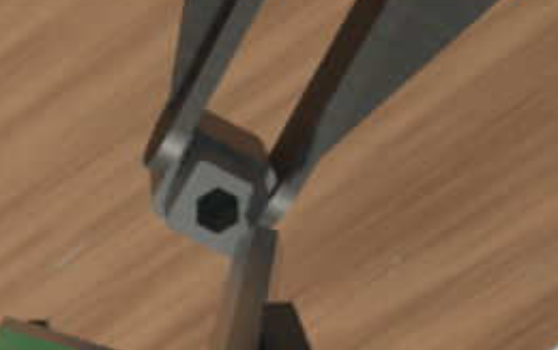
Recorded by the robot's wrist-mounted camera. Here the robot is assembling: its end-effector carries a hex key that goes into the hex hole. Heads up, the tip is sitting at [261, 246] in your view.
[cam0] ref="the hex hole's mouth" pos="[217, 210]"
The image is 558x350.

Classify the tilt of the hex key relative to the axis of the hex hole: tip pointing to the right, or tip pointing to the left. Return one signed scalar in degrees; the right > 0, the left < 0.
7

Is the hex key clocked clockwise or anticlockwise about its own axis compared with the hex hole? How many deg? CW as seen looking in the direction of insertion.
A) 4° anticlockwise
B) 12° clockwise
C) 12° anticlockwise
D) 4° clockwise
C

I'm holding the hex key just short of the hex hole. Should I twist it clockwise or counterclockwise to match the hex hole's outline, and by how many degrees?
Clockwise, 12 degrees.

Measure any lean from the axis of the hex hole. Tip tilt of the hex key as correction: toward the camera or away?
As correction, the tip should be tilted 6° toward the camera.

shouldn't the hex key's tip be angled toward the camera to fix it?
yes

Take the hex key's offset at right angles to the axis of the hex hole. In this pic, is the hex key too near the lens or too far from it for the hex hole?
Too far

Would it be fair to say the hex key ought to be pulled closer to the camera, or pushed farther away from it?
pulled

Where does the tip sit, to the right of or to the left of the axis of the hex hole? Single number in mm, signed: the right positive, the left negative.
4.0

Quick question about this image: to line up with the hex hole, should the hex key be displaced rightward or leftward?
It should be displaced leftward.

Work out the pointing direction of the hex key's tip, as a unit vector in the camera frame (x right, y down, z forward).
[0.17, -0.36, 0.92]

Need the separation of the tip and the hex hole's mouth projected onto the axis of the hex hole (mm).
2.6 mm

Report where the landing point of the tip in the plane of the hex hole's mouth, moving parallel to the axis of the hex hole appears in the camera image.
[259, 239]

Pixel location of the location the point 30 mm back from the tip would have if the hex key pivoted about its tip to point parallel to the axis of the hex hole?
[288, 337]
